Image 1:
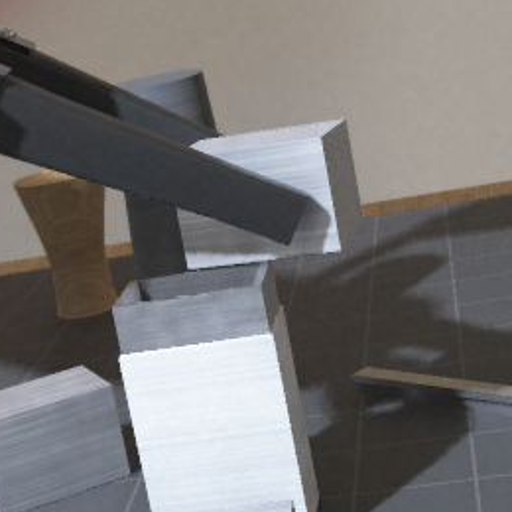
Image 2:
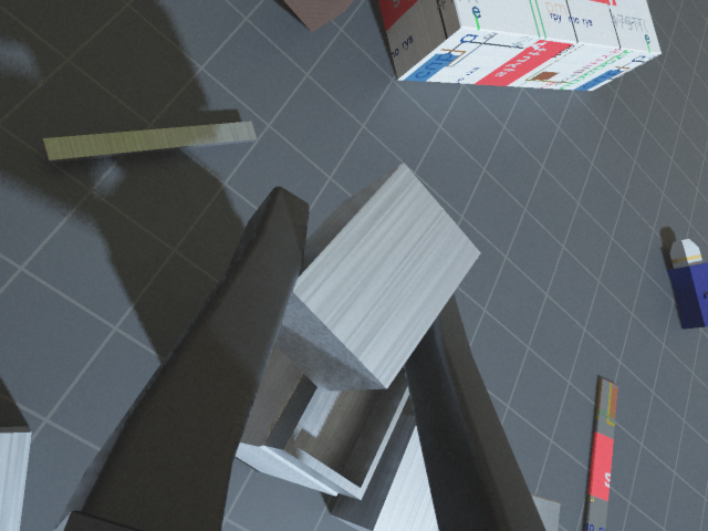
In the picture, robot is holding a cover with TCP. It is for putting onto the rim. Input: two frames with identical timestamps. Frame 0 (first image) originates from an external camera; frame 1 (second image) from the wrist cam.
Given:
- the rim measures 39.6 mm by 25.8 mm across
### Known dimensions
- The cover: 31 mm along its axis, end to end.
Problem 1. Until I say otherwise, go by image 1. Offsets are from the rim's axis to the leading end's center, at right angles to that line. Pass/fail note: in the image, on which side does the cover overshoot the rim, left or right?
Right
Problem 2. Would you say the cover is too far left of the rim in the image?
No
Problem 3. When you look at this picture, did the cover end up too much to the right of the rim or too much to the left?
right
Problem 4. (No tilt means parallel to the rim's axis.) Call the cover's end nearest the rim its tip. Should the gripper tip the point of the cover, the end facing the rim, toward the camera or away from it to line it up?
Away from it
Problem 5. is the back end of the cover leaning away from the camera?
yes
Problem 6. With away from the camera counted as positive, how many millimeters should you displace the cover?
-19.0 mm
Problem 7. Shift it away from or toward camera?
Toward
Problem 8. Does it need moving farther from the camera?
No.
